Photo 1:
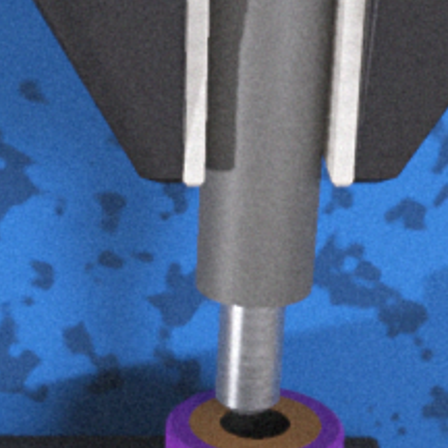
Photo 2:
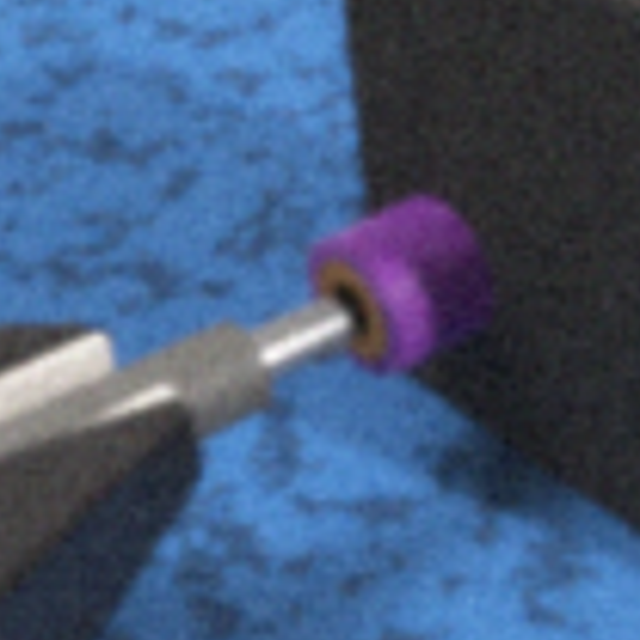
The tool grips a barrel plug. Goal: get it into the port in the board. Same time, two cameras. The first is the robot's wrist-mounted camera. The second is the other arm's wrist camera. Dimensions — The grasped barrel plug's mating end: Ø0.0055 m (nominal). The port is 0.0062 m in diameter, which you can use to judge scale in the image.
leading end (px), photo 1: [247, 404]
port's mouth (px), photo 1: [254, 422]
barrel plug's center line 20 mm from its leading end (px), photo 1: [260, 179]
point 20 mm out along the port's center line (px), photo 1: [265, 201]
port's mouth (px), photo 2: [352, 310]
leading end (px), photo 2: [341, 320]
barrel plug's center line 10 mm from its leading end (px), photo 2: [254, 361]
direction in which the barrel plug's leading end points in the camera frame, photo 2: [0.69, -0.40, 0.60]
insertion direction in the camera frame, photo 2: [0.68, -0.40, 0.61]
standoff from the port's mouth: 0.19 cm
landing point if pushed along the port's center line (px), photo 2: [356, 312]
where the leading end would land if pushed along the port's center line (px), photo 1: [246, 423]
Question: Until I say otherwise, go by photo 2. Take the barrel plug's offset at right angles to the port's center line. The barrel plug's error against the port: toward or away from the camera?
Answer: Toward
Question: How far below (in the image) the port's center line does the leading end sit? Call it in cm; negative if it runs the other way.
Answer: 0.04
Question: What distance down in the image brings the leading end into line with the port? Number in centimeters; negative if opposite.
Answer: -0.04
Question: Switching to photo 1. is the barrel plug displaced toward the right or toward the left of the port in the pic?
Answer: toward the left
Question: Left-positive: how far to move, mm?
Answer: -0.8 mm
